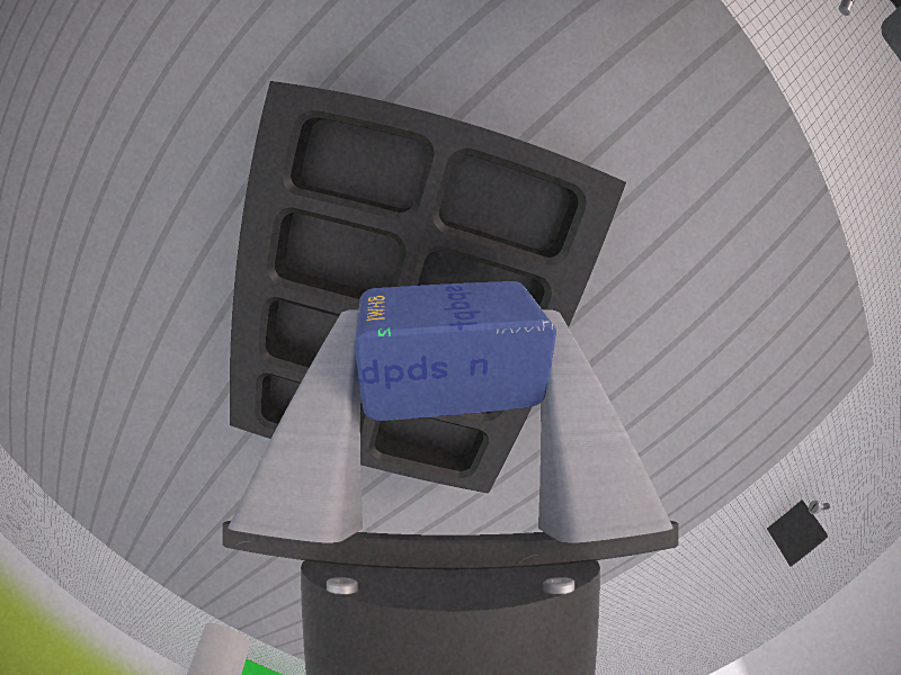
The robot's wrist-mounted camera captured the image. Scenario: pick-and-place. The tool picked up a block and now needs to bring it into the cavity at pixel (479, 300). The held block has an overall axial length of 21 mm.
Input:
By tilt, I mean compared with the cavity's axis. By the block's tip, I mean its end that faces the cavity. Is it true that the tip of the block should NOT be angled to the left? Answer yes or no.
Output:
yes
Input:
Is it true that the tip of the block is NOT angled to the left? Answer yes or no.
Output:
no
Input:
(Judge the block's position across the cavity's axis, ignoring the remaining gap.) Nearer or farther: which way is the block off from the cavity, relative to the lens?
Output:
Nearer
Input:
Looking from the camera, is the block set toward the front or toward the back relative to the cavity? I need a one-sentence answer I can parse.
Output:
It is set toward the front.
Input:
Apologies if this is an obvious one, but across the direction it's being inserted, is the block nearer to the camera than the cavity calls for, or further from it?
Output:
nearer
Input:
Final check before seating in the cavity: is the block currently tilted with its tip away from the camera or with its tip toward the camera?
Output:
It is tilted with its tip 5° toward the camera.
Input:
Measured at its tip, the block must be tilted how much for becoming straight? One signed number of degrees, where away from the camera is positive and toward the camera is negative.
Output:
+5°
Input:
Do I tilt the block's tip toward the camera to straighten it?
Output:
No.
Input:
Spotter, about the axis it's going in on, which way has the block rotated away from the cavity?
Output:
Counterclockwise
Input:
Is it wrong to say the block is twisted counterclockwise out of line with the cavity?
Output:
No
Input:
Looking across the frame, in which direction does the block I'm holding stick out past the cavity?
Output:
To the left.
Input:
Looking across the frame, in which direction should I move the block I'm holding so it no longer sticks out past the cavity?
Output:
To the right.
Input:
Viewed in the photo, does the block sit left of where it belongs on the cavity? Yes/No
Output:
Yes
